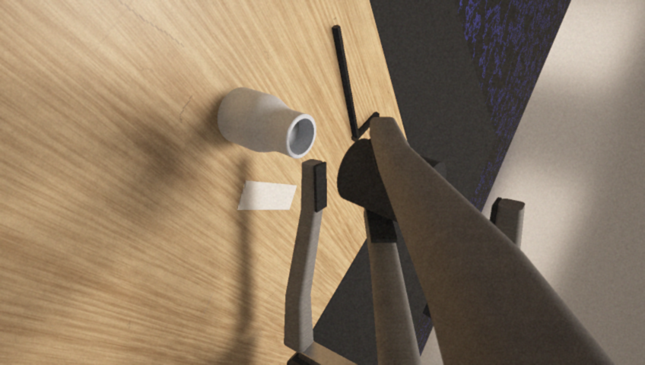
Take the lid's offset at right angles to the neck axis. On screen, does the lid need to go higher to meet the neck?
Yes
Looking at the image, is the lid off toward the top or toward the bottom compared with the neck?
It's off toward the bottom of the image.
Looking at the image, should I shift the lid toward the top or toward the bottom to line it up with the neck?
Shift it toward the top of the image.
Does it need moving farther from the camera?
Yes.
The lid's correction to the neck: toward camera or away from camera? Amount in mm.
Away from camera, 4 mm.
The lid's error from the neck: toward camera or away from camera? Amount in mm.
Toward camera, 4 mm.
